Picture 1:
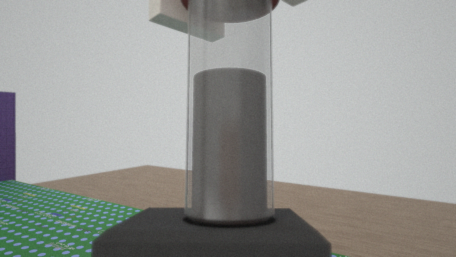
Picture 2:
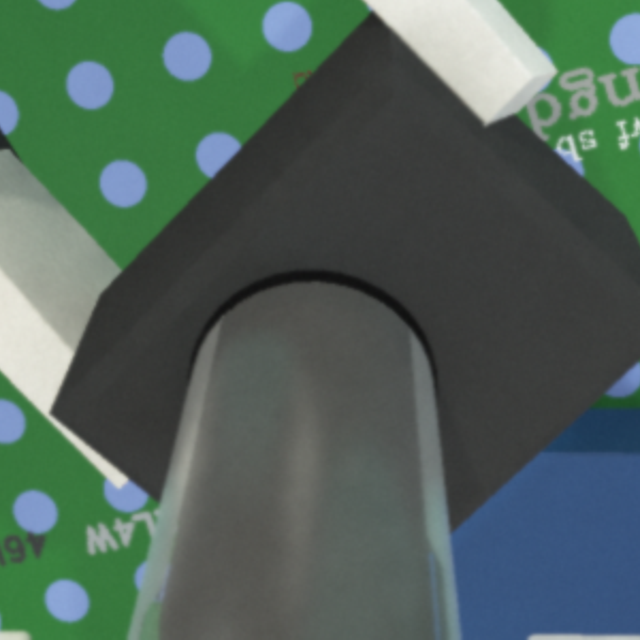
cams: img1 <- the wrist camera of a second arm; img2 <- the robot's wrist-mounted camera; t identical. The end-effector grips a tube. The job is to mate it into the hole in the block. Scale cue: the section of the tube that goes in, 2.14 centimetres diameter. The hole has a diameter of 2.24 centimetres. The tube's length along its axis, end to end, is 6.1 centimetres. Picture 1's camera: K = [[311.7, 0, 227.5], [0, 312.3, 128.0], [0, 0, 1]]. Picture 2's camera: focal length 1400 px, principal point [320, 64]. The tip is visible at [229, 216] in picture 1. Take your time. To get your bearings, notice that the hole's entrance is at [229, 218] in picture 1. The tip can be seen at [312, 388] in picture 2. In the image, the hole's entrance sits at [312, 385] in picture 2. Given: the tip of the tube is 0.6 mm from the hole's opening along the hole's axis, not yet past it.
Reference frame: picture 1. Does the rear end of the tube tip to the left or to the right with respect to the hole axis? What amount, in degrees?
0°
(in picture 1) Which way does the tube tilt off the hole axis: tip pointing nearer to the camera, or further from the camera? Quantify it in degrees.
0°
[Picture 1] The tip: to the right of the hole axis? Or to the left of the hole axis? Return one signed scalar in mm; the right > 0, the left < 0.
0
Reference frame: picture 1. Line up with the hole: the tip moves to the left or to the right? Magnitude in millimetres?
0 mm
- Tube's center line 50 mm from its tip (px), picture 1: [230, 17]
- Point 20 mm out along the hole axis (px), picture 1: [229, 135]
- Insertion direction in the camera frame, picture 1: [0.00, 0.99, -0.11]
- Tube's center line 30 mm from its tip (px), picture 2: [298, 598]
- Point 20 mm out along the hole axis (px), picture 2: [304, 511]
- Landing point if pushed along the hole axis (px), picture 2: [312, 385]
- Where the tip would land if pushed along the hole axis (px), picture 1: [229, 218]
